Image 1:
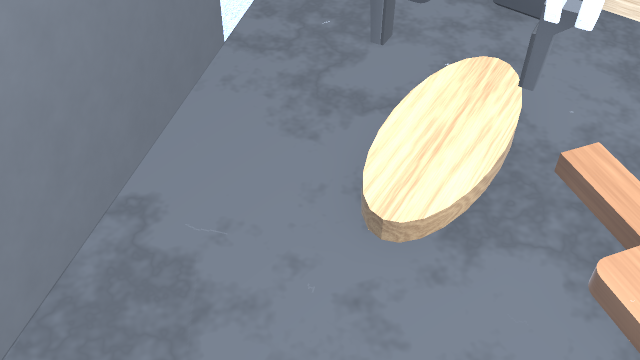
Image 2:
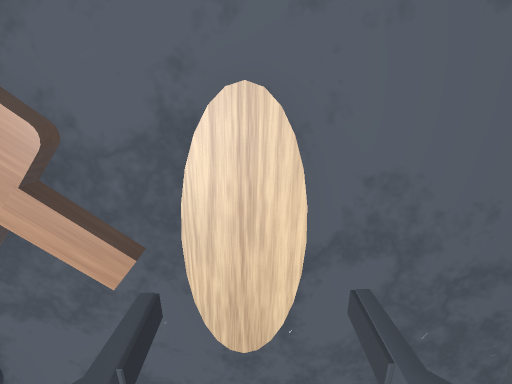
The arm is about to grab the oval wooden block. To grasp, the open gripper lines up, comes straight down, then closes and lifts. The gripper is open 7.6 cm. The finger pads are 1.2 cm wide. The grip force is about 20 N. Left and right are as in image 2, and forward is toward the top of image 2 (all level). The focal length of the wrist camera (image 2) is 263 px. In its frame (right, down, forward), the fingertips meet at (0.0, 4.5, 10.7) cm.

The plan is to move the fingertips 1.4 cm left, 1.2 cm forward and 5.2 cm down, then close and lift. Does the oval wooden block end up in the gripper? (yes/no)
no

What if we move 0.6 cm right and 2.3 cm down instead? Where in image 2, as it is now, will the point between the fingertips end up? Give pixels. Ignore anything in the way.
(266, 269)

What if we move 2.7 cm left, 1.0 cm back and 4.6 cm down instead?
(207, 260)

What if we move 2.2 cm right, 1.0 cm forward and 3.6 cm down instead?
(296, 236)

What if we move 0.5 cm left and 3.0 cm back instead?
(243, 357)
